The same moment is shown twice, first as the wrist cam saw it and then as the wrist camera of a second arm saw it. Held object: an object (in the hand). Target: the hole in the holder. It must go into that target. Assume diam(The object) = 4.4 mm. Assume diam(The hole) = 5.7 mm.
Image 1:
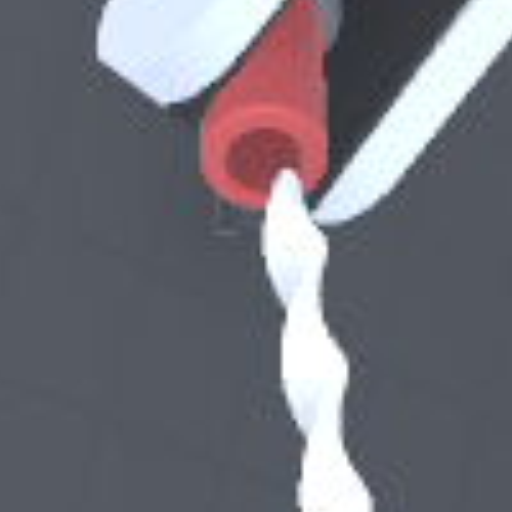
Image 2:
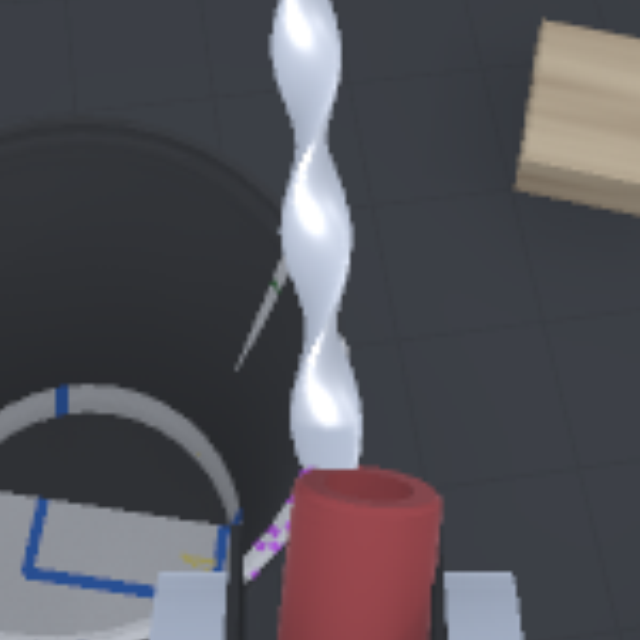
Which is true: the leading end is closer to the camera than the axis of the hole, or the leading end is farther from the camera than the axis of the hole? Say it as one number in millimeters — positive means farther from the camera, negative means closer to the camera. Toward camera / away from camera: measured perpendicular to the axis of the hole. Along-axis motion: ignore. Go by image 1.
2
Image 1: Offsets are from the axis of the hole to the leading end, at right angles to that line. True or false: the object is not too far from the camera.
False
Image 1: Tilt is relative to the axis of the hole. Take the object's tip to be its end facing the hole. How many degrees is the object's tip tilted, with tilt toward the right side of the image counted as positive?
-5.3°
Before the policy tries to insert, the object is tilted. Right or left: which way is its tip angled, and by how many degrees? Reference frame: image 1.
Left, 5.3 degrees
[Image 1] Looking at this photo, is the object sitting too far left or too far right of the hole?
It's sitting too far right.
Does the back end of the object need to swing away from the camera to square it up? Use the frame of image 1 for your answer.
No
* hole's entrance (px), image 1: (263, 160)
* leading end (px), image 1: (287, 191)
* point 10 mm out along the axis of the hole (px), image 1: (265, 247)
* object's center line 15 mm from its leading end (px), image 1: (312, 350)
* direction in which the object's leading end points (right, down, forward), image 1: [-0.15, -0.56, 0.82]
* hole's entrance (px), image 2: (368, 486)
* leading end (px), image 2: (328, 464)
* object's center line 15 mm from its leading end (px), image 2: (314, 210)
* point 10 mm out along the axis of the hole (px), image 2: (386, 316)
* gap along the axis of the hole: 1 mm
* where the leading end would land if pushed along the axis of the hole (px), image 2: (326, 480)
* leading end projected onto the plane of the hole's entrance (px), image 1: (286, 183)
